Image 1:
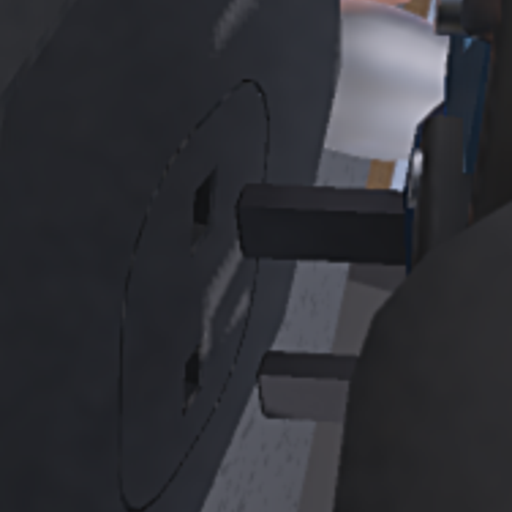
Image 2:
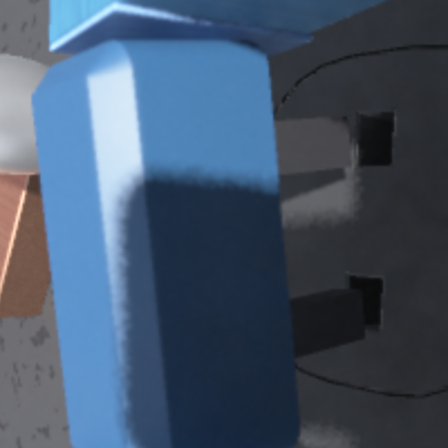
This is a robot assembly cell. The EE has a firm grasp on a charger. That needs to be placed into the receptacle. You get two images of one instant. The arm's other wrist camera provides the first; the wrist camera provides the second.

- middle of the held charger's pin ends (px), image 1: [251, 305]
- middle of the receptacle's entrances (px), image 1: [199, 296]
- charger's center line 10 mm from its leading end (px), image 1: [346, 311]
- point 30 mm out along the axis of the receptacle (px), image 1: [470, 376]
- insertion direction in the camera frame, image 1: [-0.96, -0.26, 0.15]
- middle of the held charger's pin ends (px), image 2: [346, 228]
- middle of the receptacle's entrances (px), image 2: [368, 221]
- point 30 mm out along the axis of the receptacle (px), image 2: [225, 210]
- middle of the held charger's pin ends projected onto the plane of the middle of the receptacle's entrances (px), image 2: [370, 230]
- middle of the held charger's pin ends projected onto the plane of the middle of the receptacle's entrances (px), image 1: [198, 290]
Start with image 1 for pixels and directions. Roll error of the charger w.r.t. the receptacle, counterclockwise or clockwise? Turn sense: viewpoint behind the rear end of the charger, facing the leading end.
counterclockwise
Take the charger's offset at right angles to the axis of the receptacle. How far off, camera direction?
1.0 mm too close to the camera.
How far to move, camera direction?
1.0 mm away from the camera.
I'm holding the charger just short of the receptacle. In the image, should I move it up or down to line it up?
down
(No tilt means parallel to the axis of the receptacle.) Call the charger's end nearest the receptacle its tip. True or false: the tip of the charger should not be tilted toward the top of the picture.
False
